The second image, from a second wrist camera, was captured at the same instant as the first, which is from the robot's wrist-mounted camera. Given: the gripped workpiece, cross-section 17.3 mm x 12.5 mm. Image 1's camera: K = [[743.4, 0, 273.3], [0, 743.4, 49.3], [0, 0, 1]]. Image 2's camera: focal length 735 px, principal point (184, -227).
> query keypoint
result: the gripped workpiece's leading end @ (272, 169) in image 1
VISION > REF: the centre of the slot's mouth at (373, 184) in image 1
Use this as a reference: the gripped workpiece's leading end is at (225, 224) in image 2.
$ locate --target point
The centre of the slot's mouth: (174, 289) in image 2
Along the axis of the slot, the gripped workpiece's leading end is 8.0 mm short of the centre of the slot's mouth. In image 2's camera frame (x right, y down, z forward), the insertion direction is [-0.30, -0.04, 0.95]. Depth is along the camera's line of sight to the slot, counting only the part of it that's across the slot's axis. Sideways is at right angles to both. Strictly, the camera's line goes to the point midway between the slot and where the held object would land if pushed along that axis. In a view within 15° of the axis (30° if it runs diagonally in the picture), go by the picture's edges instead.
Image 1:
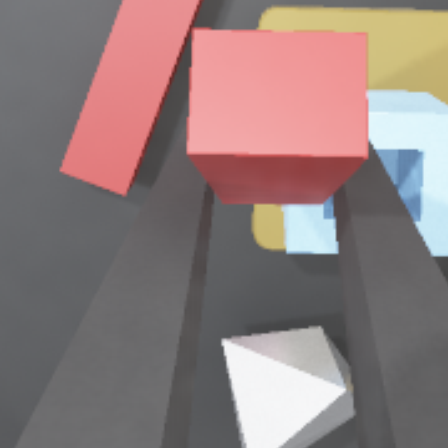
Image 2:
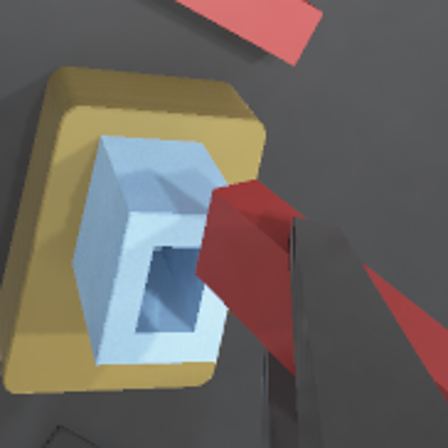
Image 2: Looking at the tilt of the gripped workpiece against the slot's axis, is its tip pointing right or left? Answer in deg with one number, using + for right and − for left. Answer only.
-16
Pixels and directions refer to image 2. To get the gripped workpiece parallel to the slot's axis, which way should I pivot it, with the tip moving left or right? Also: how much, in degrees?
right, 16°
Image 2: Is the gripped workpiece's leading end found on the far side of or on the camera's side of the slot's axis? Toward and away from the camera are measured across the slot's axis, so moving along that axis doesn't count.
camera's side
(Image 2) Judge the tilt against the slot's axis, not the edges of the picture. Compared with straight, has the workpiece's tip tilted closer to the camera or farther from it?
Closer to the camera.
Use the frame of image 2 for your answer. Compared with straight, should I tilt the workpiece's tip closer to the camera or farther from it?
Farther from the camera.
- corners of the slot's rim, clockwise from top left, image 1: (325, 147), (424, 150), (420, 221), (323, 218)
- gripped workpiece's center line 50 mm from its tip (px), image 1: (276, 116)
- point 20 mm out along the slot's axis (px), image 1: (391, 216)
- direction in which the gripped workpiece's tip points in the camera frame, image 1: [-0.01, 0.27, 0.96]
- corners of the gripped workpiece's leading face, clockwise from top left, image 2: (212, 188), (255, 178), (238, 259), (194, 273)
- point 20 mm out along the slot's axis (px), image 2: (205, 364)
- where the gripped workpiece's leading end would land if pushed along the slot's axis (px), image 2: (212, 201)
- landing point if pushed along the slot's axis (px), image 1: (272, 159)
